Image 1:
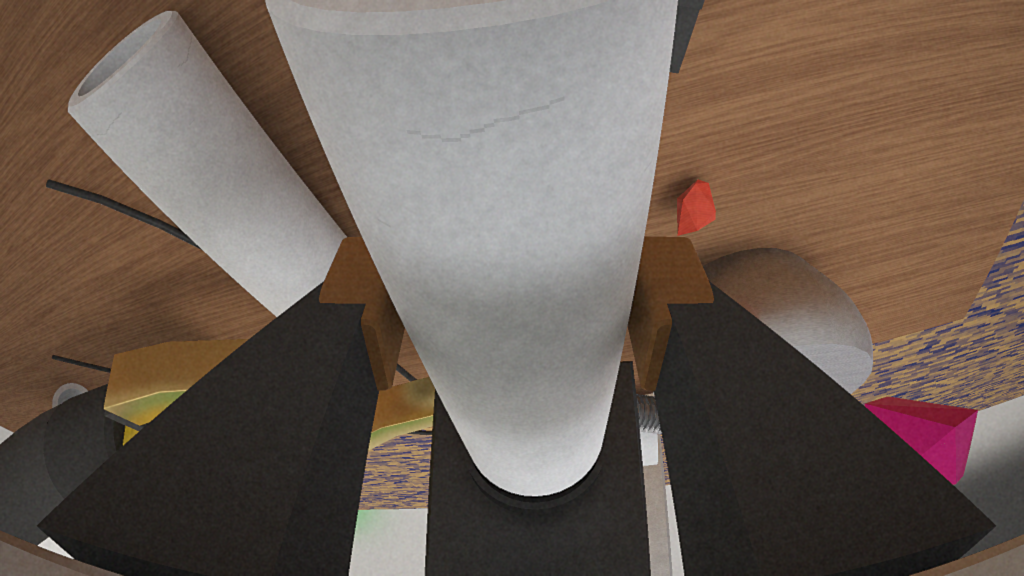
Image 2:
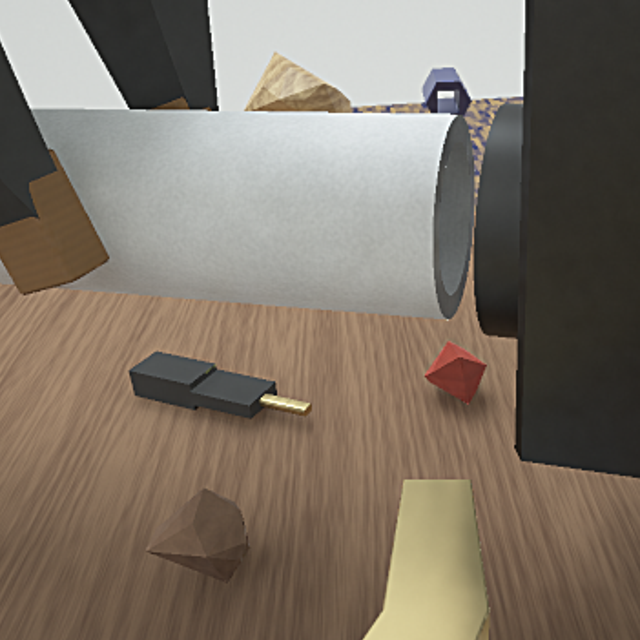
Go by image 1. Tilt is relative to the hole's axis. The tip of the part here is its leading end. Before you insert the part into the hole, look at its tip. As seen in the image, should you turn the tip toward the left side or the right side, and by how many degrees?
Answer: The left side, 2 degrees
